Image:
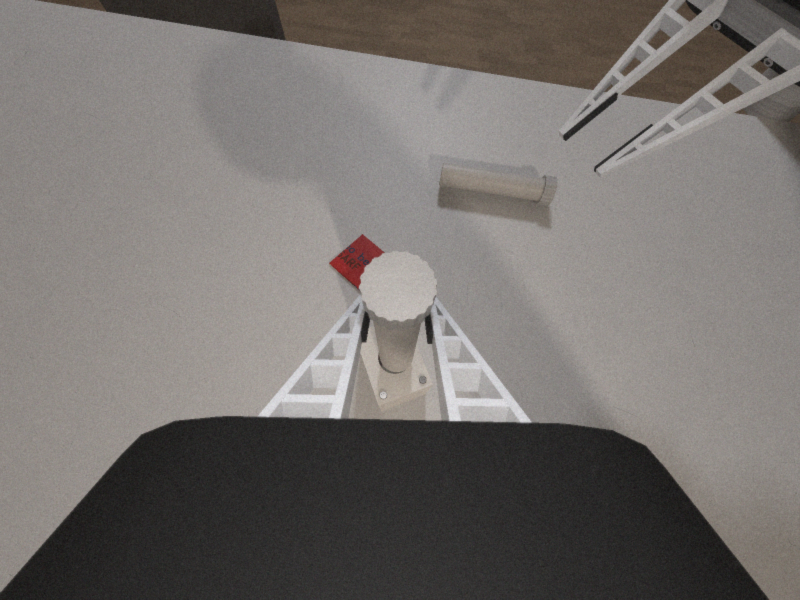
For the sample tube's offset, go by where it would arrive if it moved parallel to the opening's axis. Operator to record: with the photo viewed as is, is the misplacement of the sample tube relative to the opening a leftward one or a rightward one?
Rightward
